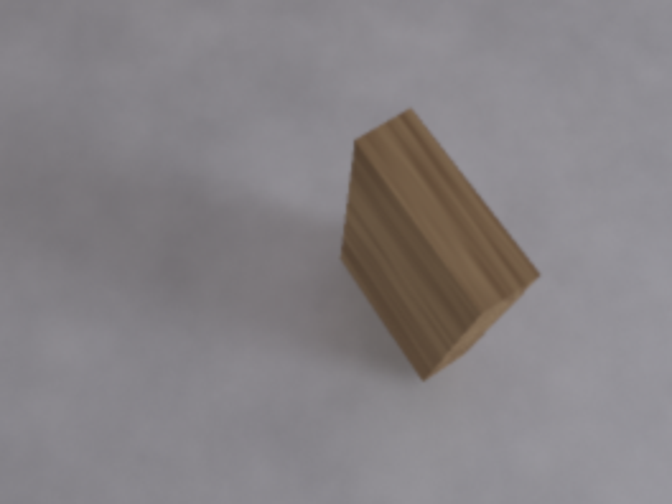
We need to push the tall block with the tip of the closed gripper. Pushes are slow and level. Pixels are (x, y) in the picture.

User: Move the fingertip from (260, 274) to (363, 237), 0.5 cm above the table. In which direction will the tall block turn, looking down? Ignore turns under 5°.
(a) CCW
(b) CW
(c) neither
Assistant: b

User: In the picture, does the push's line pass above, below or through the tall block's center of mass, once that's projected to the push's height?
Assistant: Above it

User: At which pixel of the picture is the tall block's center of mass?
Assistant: (417, 265)

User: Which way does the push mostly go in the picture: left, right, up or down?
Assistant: right
